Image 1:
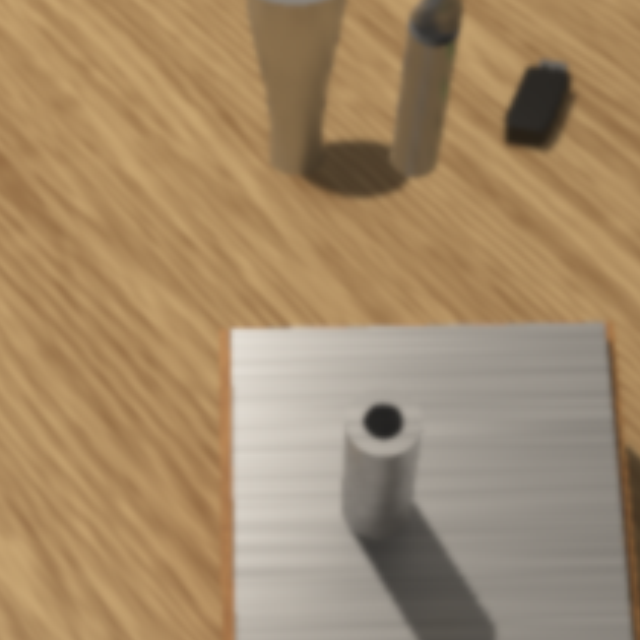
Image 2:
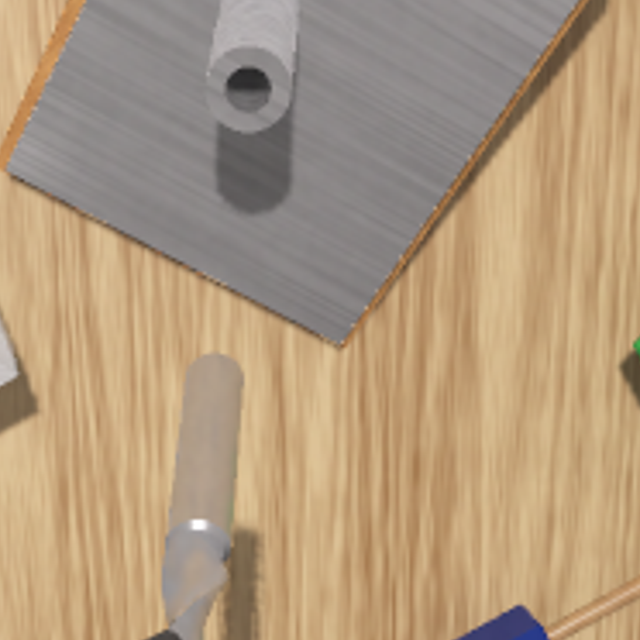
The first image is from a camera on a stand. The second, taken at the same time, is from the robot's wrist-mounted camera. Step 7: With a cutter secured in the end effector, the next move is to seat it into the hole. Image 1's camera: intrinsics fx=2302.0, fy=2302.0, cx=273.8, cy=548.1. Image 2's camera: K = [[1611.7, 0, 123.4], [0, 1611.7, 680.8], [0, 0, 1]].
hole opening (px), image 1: (383, 421)
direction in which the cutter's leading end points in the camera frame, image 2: [0.10, -0.68, 0.72]
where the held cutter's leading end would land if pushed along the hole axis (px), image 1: (389, 425)
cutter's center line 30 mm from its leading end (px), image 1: (431, 42)
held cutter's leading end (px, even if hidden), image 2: (215, 375)
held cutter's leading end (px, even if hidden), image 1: (414, 159)
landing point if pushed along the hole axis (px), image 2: (251, 97)
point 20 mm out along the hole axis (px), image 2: (241, 139)
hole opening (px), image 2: (248, 89)
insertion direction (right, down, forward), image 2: [0.11, -0.66, 0.74]
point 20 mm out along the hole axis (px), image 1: (388, 370)
